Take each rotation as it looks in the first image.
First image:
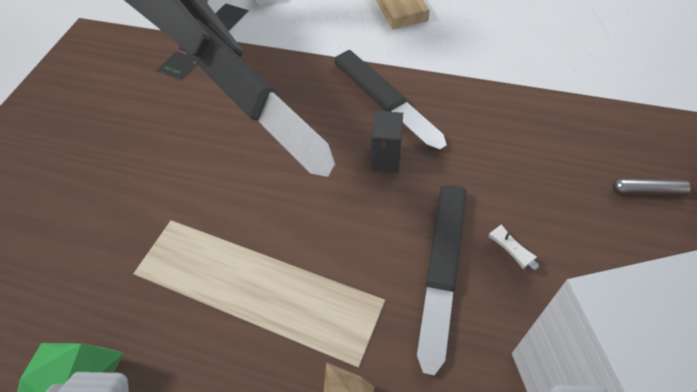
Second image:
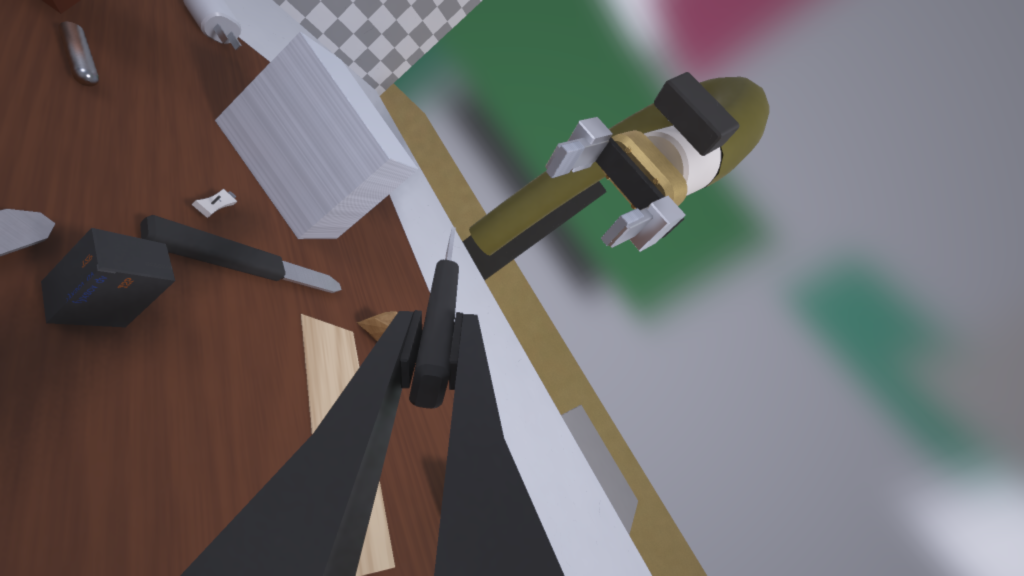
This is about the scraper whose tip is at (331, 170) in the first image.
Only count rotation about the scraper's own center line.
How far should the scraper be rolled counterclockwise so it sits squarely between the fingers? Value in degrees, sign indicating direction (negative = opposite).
-10.9
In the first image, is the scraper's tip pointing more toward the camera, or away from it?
Toward
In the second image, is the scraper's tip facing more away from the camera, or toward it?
Away
